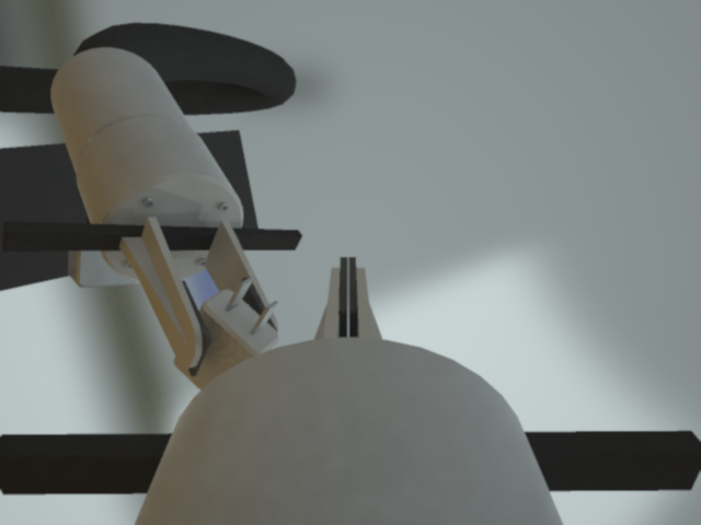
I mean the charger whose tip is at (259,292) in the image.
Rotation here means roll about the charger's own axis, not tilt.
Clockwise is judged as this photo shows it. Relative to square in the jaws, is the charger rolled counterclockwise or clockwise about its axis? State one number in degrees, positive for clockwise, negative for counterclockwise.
-27
